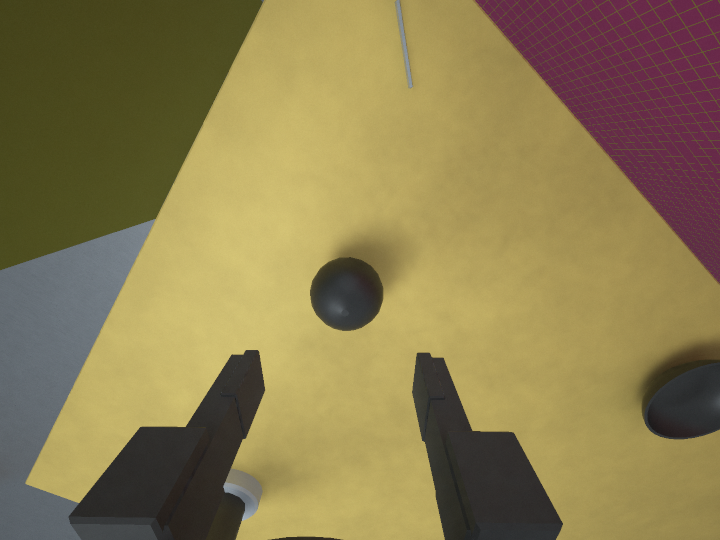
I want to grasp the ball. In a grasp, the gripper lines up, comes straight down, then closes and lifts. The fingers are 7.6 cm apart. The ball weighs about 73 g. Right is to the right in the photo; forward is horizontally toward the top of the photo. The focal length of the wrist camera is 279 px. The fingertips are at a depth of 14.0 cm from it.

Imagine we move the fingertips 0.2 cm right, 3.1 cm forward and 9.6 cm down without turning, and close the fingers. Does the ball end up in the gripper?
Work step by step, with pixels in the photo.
Open fingertips: (300, 250) and (398, 251)
Their height above the table: 3.5 cm
Way in: clear.
The fingers overlap it by 0.7 cm from their tips.
They only catch its edge, so the first finger pushes it aside.
Answer: No.
